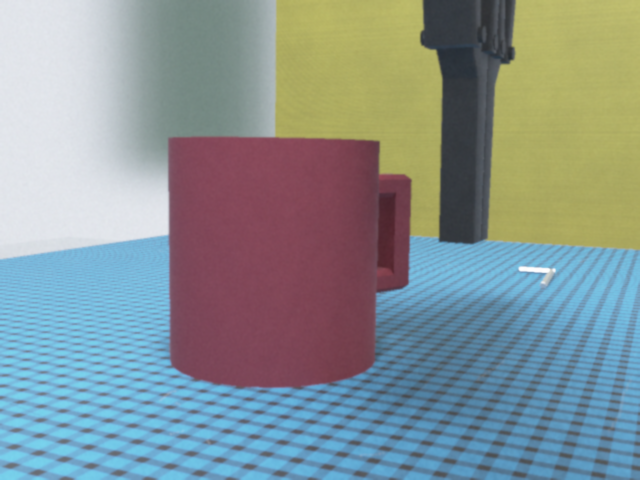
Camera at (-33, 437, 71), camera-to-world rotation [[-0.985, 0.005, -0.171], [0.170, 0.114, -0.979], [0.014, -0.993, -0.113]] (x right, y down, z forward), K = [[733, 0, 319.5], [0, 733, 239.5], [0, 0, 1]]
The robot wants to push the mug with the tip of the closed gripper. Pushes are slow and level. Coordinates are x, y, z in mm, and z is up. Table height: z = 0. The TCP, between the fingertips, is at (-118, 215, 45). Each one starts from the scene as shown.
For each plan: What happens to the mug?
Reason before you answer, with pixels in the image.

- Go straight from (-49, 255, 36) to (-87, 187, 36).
Center of mass: (287, 264)
Path: (257, 295) to (348, 257)
Looking along the push, its line passes 22 mm right of the center of mass.
Pushing on the right turns it counterclockwise.
Answer: It slides, and turns counterclockwise by about 40° (seen from above).

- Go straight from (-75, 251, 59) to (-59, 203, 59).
Center of mass: (287, 264)
Path: (358, 204) to (275, 194)
Looking along the push, its line passes 14 mm left of the center of mass.
Pushing on the left turns it clockwise.
Answer: It slides, and turns clockwise by about 10° (seen from above).
